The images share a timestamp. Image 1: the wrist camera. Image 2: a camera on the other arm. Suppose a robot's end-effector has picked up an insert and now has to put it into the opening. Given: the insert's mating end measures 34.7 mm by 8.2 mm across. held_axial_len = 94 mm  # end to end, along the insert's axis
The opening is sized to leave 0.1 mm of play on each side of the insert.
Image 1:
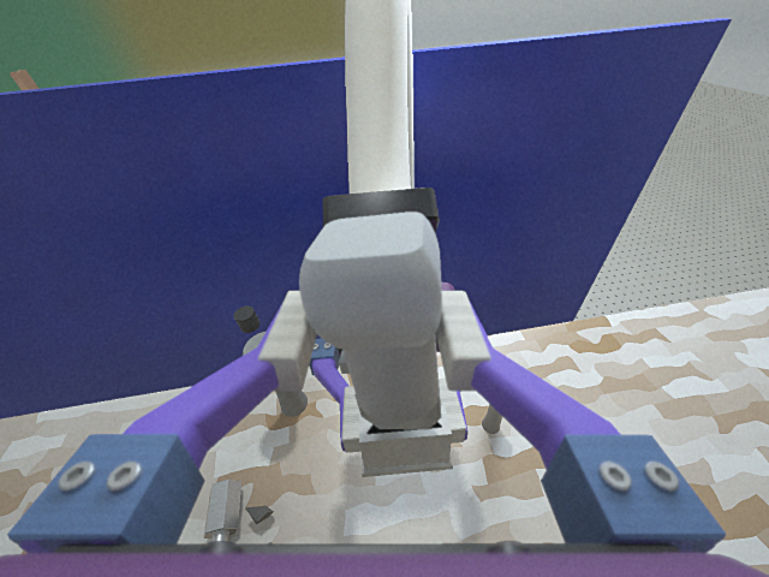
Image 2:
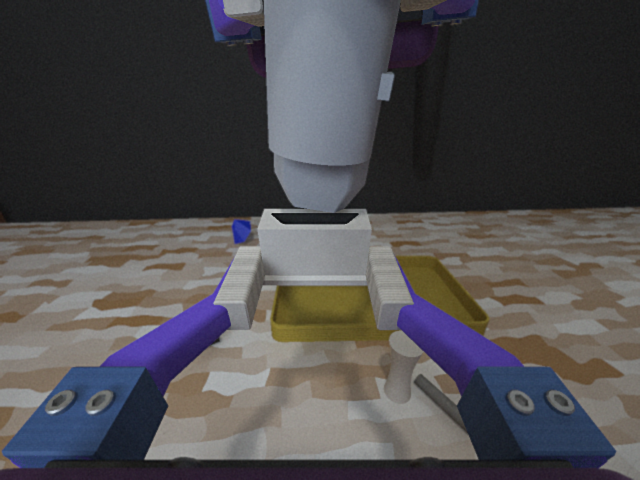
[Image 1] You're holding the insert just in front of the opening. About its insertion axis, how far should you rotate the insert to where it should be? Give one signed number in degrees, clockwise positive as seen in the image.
-10°

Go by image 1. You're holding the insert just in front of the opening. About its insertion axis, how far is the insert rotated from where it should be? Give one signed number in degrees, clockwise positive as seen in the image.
+10°

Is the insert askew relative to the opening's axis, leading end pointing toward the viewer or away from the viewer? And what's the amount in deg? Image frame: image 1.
0°

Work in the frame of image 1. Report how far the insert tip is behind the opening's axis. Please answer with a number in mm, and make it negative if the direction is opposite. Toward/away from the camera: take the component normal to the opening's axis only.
-3.0

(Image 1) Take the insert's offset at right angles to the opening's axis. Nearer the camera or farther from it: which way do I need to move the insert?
Farther from it.

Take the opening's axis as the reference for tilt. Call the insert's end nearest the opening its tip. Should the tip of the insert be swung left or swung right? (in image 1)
It should be swung left.

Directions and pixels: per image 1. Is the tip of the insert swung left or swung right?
It's swung right.
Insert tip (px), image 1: (403, 424)
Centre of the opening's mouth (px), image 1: (403, 422)
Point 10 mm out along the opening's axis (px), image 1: (403, 409)
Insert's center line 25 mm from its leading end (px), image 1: (396, 387)
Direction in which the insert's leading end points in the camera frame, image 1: [0.15, 0.83, 0.54]
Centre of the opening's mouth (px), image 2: (314, 218)
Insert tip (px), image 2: (315, 206)
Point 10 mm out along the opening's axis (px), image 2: (314, 194)
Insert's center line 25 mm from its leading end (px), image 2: (320, 140)
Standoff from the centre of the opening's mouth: 3.6 mm
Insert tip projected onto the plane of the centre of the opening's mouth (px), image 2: (315, 214)
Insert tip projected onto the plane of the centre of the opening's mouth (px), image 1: (404, 428)

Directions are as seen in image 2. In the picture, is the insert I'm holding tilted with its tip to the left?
Yes

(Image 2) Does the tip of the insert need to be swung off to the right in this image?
Yes.
